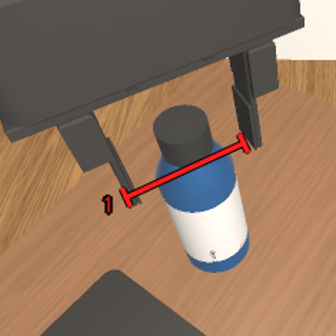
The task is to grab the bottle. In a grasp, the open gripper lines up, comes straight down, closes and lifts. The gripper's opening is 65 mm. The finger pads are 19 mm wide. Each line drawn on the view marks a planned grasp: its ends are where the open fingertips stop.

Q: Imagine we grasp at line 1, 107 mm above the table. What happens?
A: A finger catches its edge, and pushes it aside.
